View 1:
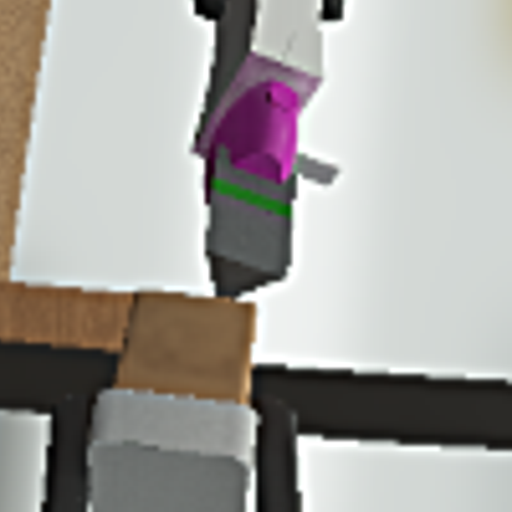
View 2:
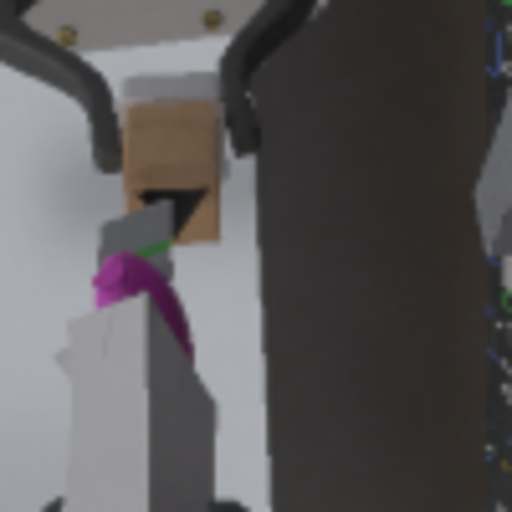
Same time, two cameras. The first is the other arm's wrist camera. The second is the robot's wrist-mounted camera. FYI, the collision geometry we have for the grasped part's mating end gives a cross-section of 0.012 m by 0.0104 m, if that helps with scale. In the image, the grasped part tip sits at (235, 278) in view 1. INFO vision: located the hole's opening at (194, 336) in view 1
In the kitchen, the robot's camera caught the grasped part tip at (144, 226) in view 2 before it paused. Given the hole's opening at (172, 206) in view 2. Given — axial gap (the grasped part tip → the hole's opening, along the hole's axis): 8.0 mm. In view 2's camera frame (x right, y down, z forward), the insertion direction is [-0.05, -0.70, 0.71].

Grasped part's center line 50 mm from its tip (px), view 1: (264, 35)
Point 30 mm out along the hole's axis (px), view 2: (173, 341)
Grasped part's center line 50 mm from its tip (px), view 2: (145, 475)
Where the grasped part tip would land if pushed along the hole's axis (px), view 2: (145, 194)
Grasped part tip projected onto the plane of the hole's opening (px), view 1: (228, 326)
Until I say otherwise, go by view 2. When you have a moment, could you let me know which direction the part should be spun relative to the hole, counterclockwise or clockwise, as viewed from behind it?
Clockwise
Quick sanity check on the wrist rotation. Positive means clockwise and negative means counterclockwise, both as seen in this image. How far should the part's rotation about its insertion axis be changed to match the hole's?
21°
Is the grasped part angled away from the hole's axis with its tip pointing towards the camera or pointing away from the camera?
Away
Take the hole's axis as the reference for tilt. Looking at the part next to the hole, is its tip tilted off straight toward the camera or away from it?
Its tip is tilted off away from the camera.
